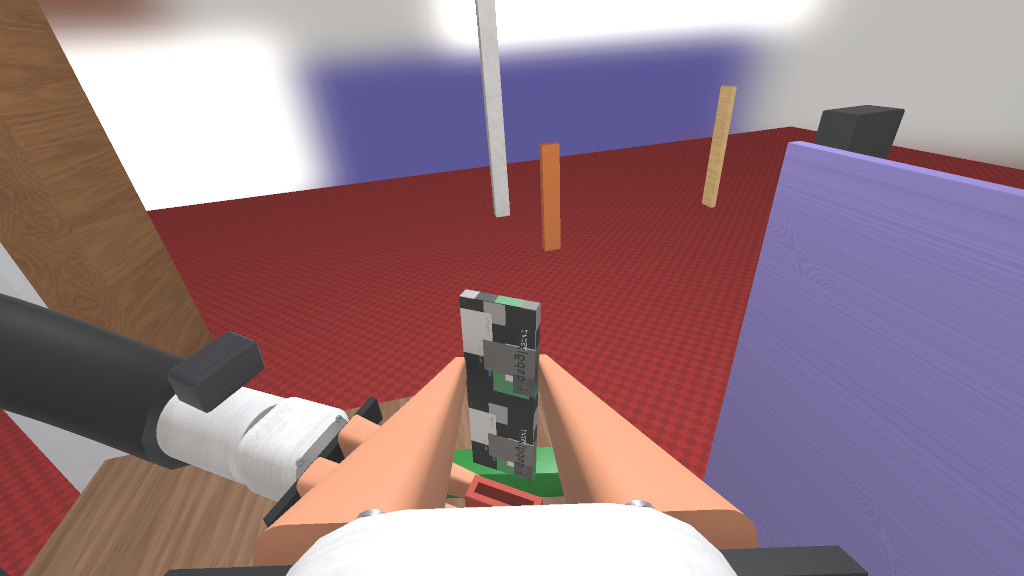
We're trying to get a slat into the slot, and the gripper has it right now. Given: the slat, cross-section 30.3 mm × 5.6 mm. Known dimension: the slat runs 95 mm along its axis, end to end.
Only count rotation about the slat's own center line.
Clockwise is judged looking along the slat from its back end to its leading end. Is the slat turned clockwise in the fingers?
Yes
